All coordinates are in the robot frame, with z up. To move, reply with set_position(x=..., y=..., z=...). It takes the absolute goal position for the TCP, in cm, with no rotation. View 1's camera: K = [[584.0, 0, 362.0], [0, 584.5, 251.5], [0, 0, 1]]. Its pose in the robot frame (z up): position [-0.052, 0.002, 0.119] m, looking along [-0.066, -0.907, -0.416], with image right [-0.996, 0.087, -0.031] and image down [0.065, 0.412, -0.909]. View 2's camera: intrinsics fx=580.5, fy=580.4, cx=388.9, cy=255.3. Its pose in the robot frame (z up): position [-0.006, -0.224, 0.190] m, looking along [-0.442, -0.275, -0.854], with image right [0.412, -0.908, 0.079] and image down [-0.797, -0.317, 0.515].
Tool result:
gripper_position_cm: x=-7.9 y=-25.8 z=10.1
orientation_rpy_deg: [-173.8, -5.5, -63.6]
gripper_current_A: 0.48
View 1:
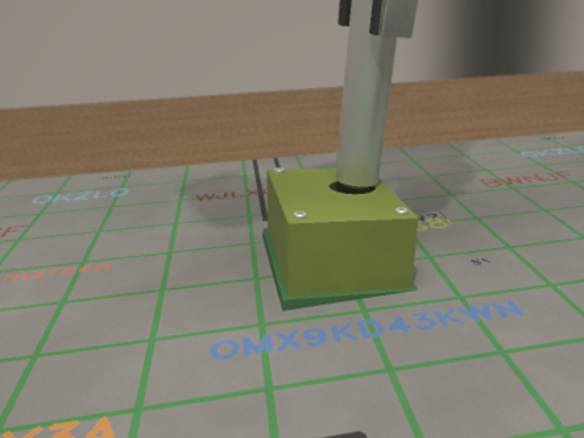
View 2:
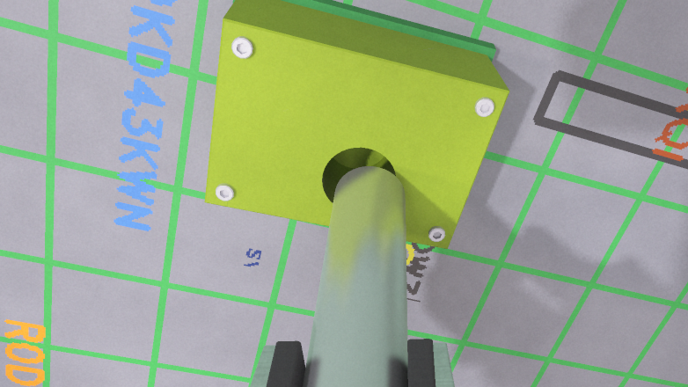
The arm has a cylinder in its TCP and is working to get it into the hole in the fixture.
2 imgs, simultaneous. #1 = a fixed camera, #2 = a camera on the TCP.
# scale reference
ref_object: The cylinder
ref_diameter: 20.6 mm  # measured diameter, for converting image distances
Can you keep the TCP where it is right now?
set_position(x=-7.9, y=-25.8, z=10.1)
